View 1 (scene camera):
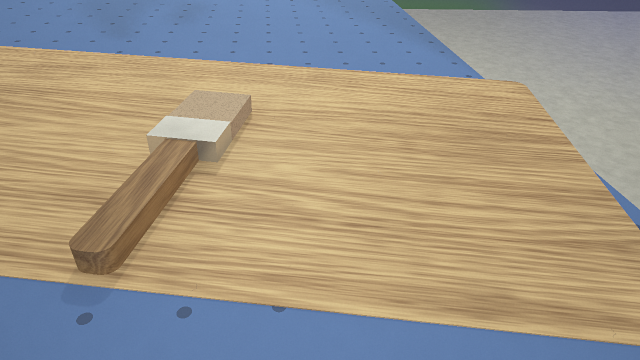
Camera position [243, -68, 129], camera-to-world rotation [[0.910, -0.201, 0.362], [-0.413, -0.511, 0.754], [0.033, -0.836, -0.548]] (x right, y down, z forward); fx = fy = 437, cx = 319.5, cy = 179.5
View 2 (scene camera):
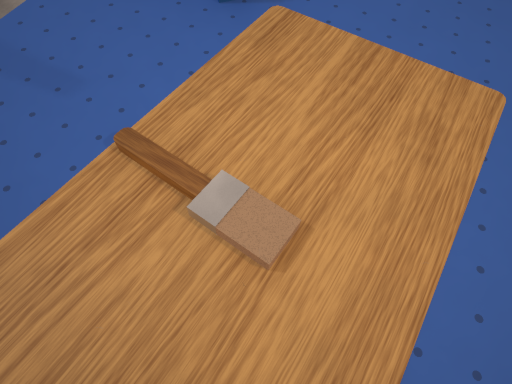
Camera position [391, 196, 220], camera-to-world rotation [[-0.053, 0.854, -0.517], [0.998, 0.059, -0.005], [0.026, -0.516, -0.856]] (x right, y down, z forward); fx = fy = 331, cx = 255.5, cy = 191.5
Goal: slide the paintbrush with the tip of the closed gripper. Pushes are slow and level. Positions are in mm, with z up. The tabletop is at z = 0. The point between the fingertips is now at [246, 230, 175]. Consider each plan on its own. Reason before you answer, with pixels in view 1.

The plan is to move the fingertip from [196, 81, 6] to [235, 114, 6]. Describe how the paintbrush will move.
Center of mass: [184, 146]
Path: [28, 275] to [132, 203]
Looking along the push, its line passes 14 mm right of the center of mass.
Pushing on the right turns it counterclockwise.
Answer: It slides, and turns counterclockwise by about 10° (seen from above).

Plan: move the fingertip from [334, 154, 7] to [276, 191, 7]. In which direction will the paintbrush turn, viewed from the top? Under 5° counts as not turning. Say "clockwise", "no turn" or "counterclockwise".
Center of mass: [184, 146]
Path: [299, 130] to [190, 120]
Looking along the push, its line passes 32 mm right of the center of mass.
Pushing on the right turns it counterclockwise.
Answer: counterclockwise

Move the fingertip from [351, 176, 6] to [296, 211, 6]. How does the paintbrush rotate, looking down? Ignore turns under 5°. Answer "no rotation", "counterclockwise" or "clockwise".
Center of mass: [184, 146]
Path: [308, 113] to [215, 105]
Looking along the push, its line passes 59 mm right of the center of mass.
Pushing on the right turns it counterclockwise.
Answer: counterclockwise

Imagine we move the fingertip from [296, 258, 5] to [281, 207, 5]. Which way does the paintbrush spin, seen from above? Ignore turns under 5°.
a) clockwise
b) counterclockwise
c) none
Center of mass: [184, 146]
Path: [201, 82] to [193, 112]
The line of the push goes through the center of mass.
That leaves almost no lever to turn it.
Answer: c

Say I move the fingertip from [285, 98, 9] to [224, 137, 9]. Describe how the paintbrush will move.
Center of mass: [184, 146]
Path: [245, 194] to [102, 178]
Looking along the push, its line passes 42 mm left of the center of mass.
Pushing on the left turns it clockwise.
Answer: It slides, and turns clockwise by about 30° (seen from above).

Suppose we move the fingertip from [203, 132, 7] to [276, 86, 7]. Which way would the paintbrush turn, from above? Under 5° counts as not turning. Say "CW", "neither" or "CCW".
Center of mass: [184, 146]
Path: [55, 197] to [234, 218]
Looking along the push, its line passes 57 mm right of the center of mass.
Pushing on the right turns it counterclockwise.
Answer: CCW

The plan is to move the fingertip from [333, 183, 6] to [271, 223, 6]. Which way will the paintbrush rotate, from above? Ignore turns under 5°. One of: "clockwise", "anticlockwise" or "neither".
Center of mass: [184, 146]
Path: [280, 113] to [174, 104]
Looking along the push, its line passes 56 mm right of the center of mass.
Pushing on the right turns it counterclockwise.
Answer: anticlockwise
